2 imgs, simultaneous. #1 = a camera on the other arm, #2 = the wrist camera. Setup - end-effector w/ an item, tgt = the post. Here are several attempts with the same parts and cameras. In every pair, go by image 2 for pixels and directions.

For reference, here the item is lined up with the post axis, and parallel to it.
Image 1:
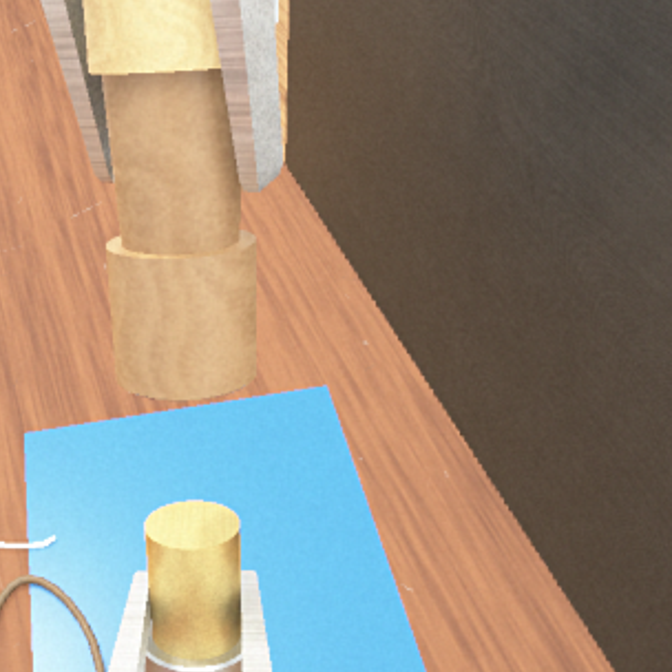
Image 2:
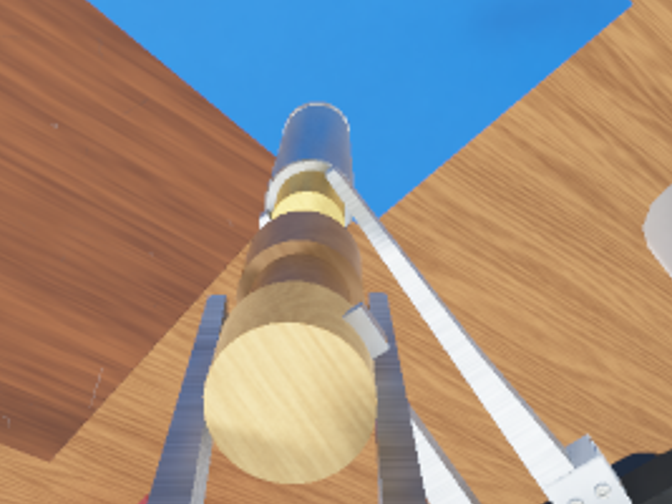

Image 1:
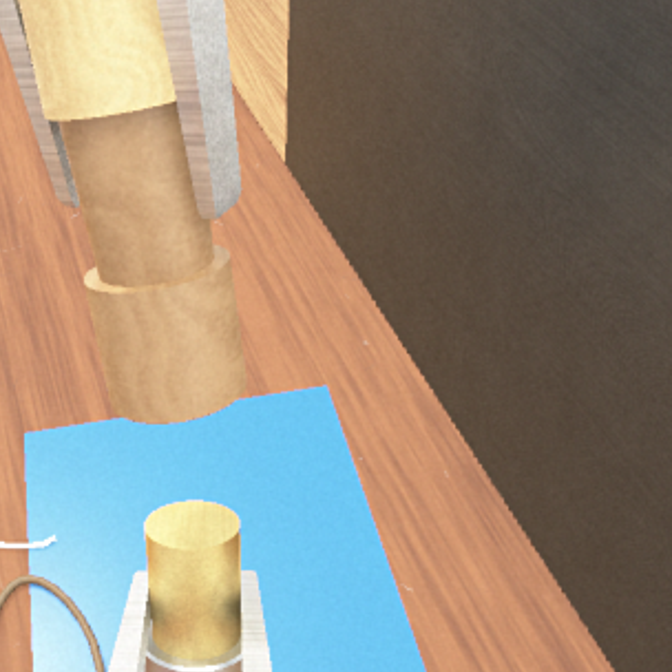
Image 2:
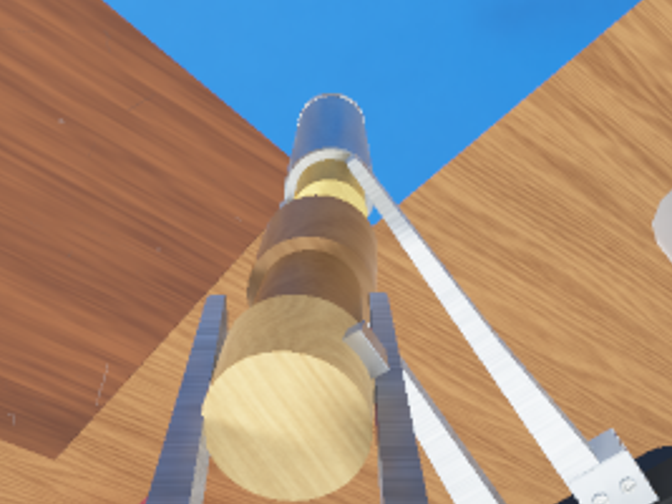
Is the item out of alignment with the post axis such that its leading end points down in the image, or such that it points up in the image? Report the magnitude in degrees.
Up, 7 degrees
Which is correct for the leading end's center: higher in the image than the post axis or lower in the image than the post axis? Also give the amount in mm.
0.0 mm
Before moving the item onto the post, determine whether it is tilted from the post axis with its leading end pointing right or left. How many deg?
Right, 3 degrees
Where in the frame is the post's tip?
(329, 217)

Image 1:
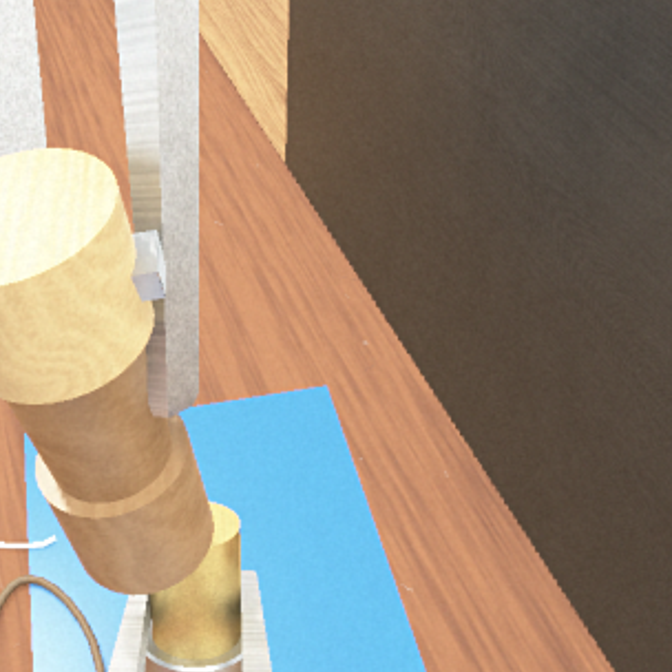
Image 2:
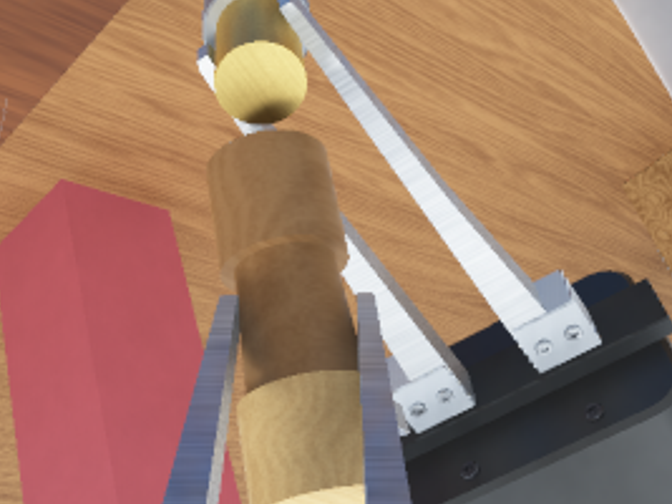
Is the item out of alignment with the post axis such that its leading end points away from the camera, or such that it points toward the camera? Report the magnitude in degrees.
Toward, 26 degrees
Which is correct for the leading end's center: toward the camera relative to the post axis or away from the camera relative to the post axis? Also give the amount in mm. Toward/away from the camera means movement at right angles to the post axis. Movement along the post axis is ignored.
Away, 14.8 mm
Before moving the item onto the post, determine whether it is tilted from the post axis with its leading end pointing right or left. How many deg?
Left, 6 degrees
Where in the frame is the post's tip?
(260, 84)
